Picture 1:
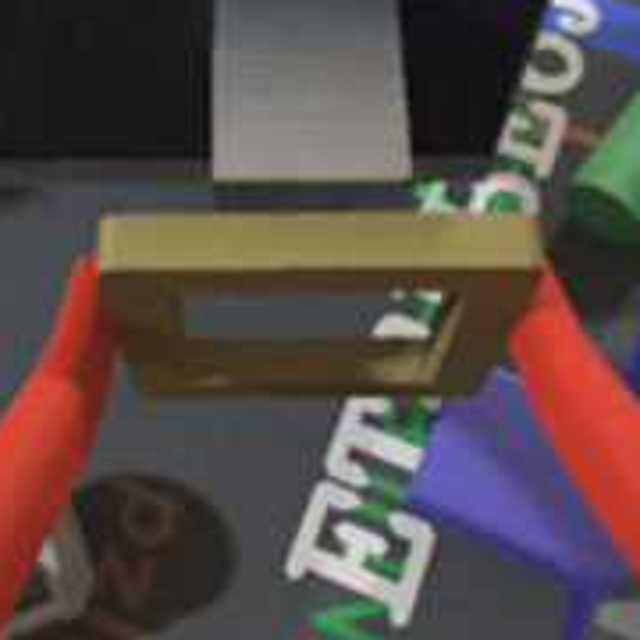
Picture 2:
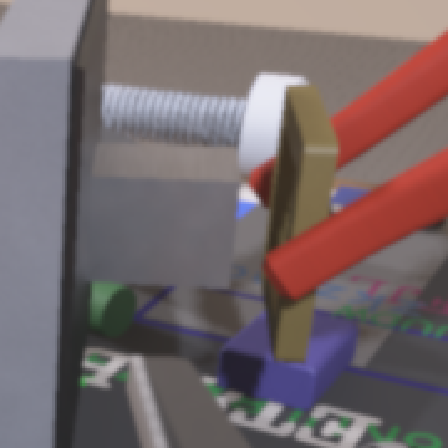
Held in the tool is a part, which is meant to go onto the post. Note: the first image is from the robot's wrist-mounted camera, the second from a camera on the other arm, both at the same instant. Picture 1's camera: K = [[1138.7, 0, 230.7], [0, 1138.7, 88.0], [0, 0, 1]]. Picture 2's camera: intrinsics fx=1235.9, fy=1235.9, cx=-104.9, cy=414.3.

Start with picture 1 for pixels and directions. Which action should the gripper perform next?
It's lined up and straight, so push it straight on.
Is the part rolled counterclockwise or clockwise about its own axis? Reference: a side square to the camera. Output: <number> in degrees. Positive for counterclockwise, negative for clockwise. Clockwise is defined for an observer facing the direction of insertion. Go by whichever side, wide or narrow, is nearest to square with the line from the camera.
-3
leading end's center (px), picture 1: [311, 293]
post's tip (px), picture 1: [308, 221]
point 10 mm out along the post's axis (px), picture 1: [311, 295]
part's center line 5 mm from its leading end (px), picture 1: [312, 332]
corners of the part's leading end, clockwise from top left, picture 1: [97, 213], [542, 209], [472, 353], [138, 355]
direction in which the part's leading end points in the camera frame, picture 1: [0.00, -0.85, 0.52]
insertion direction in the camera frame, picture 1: [0.00, -0.85, 0.52]
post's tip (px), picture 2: [232, 217]
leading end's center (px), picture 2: [279, 219]
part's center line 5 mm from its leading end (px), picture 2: [303, 220]
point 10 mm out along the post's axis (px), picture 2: [281, 219]
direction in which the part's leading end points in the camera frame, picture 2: [-0.98, -0.07, 0.18]
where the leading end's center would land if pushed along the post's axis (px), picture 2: [232, 217]
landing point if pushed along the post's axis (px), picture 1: [308, 221]
